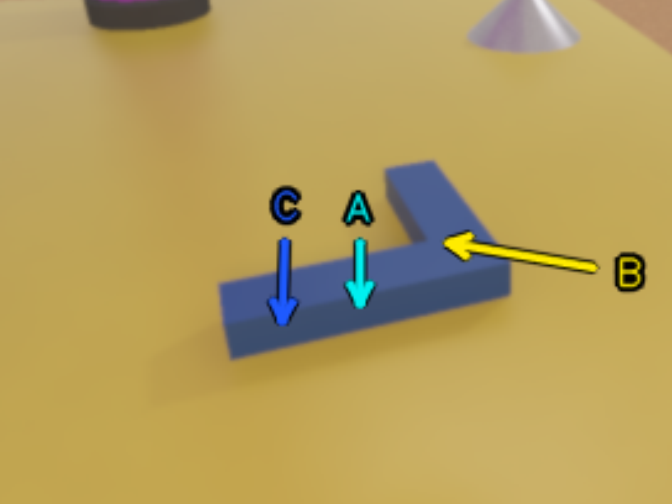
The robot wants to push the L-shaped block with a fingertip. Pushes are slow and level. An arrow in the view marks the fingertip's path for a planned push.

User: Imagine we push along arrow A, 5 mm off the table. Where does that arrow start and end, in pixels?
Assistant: From (360, 242) to (360, 303)

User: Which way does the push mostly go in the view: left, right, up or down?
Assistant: down

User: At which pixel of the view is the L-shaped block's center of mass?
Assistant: (395, 256)

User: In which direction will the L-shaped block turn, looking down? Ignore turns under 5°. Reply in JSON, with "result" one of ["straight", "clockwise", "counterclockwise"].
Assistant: {"result": "counterclockwise"}
